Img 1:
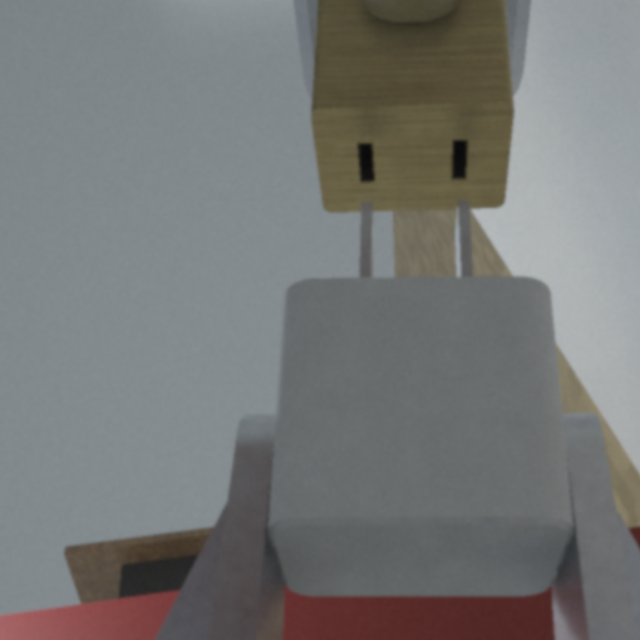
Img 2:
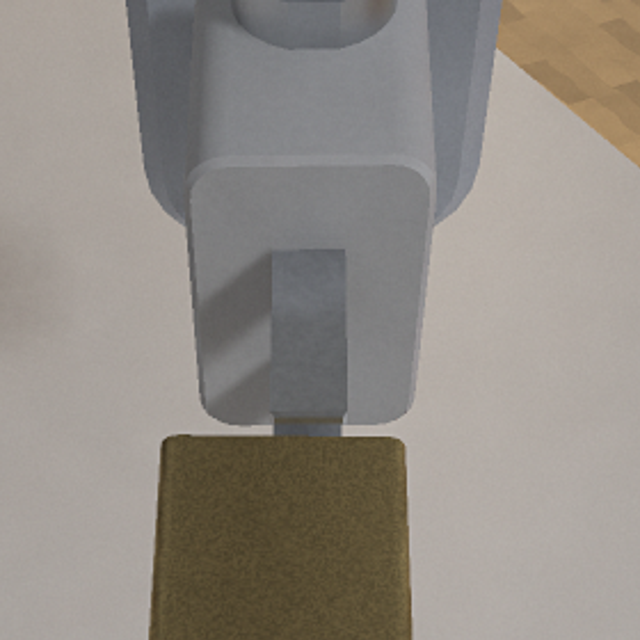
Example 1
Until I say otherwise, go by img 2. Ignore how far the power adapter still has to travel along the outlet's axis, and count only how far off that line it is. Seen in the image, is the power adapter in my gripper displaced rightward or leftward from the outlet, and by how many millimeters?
Rightward, 2.2 mm
